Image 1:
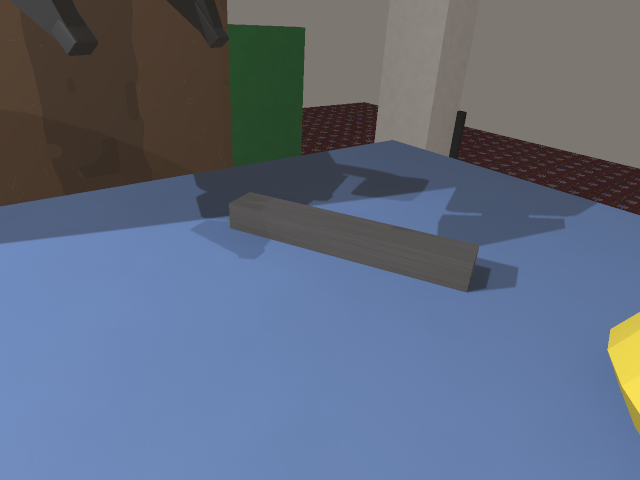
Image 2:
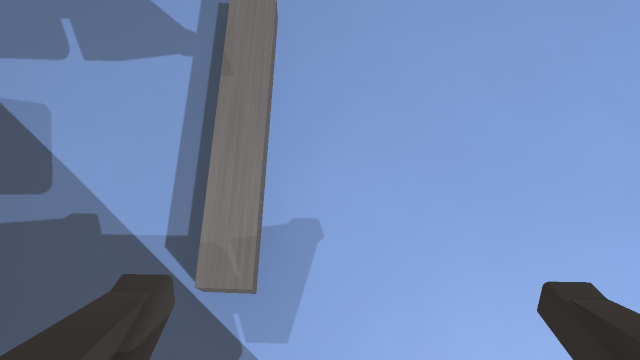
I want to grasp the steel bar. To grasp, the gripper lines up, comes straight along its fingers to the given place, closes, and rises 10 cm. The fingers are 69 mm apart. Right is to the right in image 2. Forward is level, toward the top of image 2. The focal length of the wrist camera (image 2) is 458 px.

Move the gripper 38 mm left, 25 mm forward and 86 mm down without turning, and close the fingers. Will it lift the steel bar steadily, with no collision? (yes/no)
yes
